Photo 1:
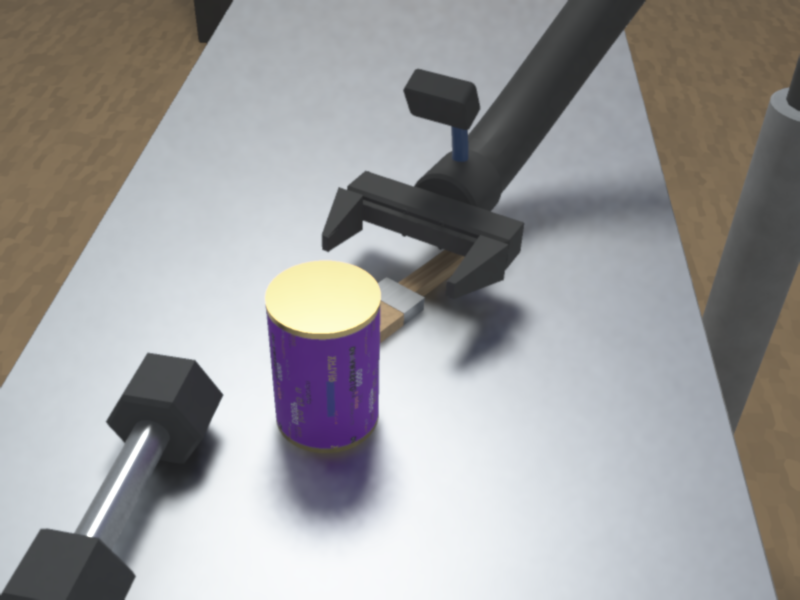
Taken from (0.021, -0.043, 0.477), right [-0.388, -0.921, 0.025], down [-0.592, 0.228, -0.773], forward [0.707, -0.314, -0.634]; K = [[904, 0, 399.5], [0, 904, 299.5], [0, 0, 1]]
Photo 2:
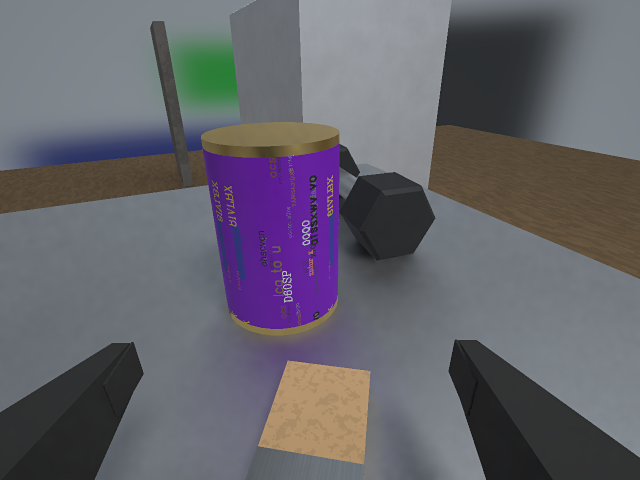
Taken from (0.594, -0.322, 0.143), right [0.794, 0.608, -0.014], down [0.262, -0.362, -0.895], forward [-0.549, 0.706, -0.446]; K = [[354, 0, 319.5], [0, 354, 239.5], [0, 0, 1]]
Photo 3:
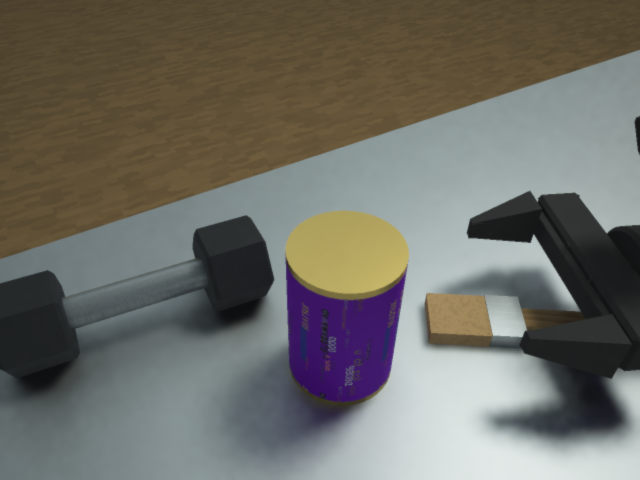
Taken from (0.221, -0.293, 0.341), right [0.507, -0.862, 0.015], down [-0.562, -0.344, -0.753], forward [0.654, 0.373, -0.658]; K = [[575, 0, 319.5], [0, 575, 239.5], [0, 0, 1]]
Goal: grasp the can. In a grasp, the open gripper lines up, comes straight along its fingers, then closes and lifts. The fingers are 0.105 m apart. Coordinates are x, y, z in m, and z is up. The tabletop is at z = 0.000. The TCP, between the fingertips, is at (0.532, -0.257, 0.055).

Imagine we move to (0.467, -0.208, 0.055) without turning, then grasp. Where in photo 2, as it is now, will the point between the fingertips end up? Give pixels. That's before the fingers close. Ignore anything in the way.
(262, 247)

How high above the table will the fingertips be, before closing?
0.055 m

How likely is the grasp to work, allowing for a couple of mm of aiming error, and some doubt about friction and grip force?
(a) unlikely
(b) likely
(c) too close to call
a

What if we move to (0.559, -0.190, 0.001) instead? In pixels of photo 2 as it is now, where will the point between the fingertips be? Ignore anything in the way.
(428, 381)
